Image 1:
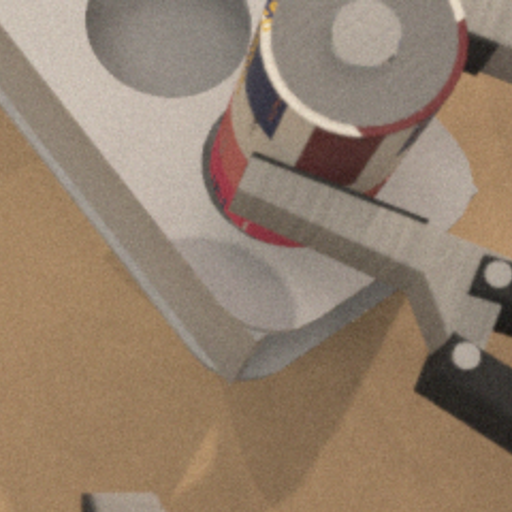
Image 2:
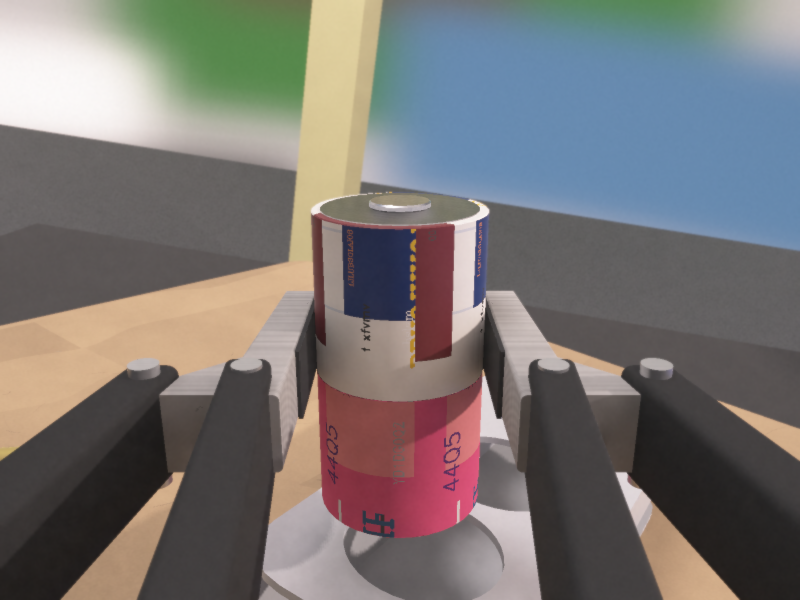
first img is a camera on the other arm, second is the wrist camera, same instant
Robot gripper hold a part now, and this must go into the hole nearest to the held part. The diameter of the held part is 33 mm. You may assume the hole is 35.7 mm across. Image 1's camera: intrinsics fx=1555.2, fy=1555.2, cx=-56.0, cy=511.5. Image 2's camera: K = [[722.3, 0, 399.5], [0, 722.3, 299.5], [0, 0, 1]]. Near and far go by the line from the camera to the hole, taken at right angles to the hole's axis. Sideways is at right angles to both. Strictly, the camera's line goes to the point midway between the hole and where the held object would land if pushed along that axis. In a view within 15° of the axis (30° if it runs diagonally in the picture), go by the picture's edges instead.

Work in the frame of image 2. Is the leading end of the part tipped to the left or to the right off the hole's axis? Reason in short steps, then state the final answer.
Leading end at (399, 490)
50 mm back along its center line: (399, 264)
If it were straight, that would be at (435, 266)
The difference has a component of 35.4 px to the left
At about 5.24 px/mm, that's 35.4 / 5.24 = 6.8 mm
Its tail end leans asin(6.8 / 50) = 8° that way, so its leading end points to the right
=> Right

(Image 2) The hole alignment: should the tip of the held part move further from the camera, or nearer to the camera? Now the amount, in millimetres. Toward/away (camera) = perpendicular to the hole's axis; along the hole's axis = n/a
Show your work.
Image 2: leading end at (399, 490), hole at (423, 545)
Image 1: leading end at (293, 167), hole at (286, 167)
Let g be the gap along the axis, d the offset away from image 2's camera, and s the offset to the right in image 2
s ≈ -7.1 mm
In image 2 it looks 9.9 mm out along the axis: 0.8 g + 0.6 d + 0.02 s = 9.9
In image 1 it looks 1.2 mm across the axis (right is positive): -1.0 d + 0.04 s = 1.2
Solving: g = 13.7 mm, d = -1.5 mm
=> Further, 1.5 mm

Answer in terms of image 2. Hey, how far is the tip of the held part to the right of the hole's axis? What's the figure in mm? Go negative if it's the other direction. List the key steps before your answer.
Leading end at (399, 490), hole at (423, 545)
Gap along the axis ≈ 13.7 mm
Pushed straight in, it lands at (391, 543)
Its miss has a component of 32.3 px to the left
Scale that way ≈ 4.57 px/mm
Offset = 32.3 / 4.57 = 7.1 mm
=> -7.1
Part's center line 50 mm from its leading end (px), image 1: (349, 64)
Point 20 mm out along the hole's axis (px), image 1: (310, 120)
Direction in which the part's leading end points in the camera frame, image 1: [0.04, 0.12, 0.99]
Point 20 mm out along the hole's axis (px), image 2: (437, 467)
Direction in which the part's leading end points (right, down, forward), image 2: [0.00, 0.95, 0.32]
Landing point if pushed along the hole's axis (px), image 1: (277, 197)
